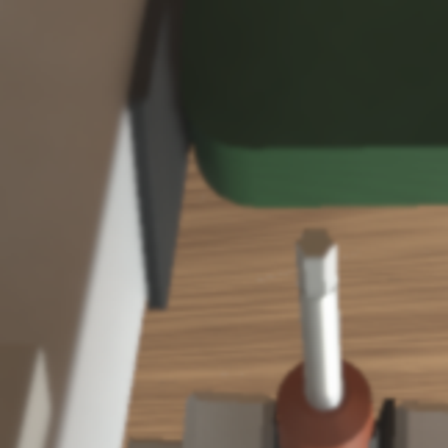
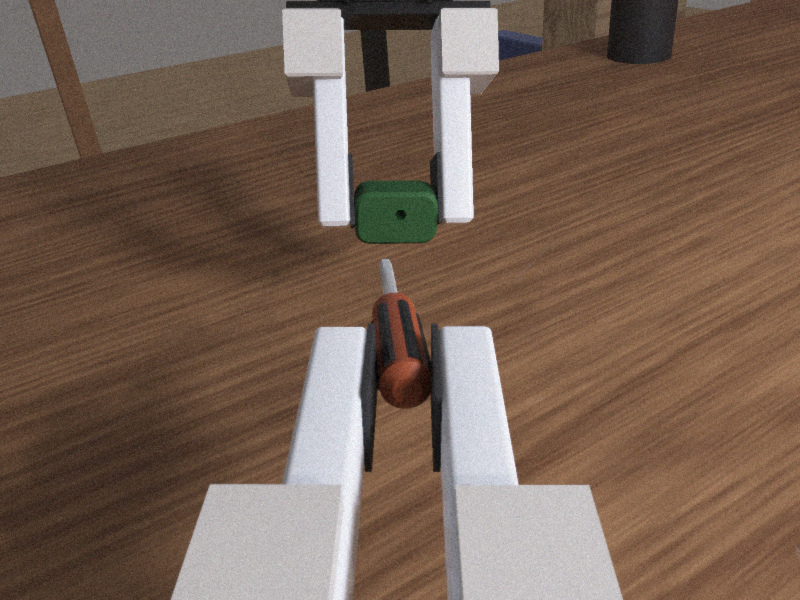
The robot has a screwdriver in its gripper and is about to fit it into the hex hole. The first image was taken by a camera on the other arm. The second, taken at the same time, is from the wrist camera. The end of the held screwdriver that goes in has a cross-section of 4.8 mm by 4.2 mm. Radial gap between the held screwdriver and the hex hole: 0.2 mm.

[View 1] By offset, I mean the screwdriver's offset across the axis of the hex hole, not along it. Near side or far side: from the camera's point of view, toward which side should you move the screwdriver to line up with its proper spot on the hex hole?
Near side
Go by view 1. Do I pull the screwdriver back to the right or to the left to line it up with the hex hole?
right
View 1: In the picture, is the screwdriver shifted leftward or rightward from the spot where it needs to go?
It's shifted leftward.
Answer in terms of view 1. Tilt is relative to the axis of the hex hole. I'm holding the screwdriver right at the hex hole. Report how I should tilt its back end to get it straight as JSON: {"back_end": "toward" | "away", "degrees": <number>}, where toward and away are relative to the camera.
{"back_end": "away", "degrees": 7}
